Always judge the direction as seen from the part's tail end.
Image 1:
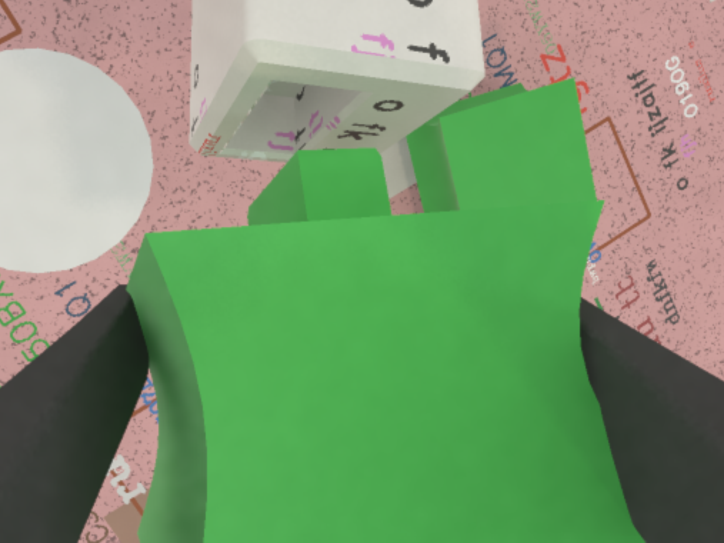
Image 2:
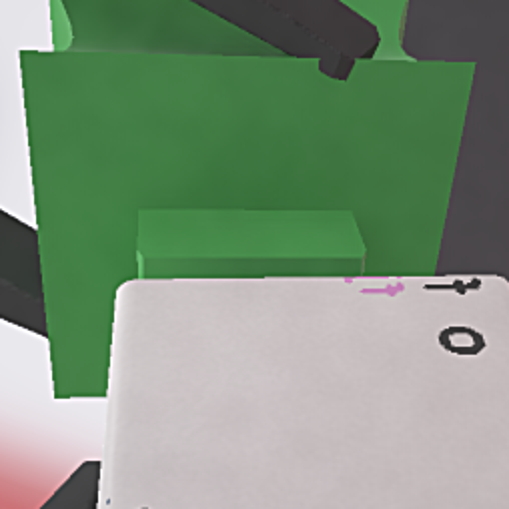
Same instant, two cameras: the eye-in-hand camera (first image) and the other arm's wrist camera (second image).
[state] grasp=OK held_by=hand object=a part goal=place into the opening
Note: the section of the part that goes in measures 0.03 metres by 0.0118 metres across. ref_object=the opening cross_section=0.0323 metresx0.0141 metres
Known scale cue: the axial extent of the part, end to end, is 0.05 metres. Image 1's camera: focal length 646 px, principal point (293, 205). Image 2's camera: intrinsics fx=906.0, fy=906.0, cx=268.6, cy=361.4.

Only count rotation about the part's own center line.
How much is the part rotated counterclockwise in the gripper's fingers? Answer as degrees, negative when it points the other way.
-16.8
